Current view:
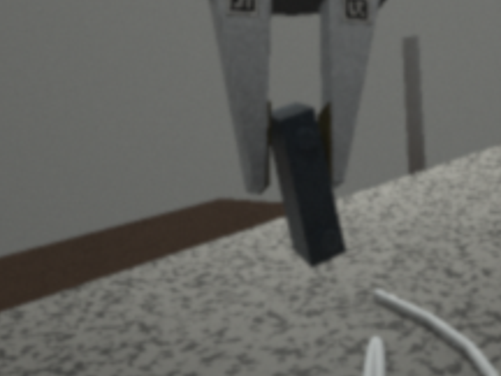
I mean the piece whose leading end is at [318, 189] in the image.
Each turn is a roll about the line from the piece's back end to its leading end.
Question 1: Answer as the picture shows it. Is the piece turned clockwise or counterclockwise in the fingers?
counterclockwise
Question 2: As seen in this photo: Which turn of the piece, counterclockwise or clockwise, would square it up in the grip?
clockwise
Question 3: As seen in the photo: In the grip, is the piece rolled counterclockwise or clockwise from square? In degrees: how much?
counterclockwise, 18.8 deg
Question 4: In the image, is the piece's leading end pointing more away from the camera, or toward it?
toward
